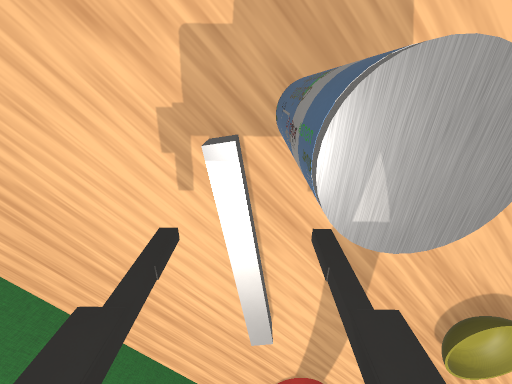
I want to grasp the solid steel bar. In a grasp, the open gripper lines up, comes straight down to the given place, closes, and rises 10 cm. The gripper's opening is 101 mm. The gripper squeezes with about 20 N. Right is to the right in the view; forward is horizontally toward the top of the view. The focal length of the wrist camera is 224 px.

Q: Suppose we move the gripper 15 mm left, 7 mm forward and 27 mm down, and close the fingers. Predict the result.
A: It swings in the fingers, since they grip too far from its center of mass.

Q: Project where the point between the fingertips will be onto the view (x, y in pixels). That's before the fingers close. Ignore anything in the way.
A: (228, 209)

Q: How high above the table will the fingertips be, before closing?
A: 17 mm

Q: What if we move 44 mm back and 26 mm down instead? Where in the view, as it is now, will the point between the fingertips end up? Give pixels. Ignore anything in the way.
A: (247, 256)

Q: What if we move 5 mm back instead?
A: (245, 238)
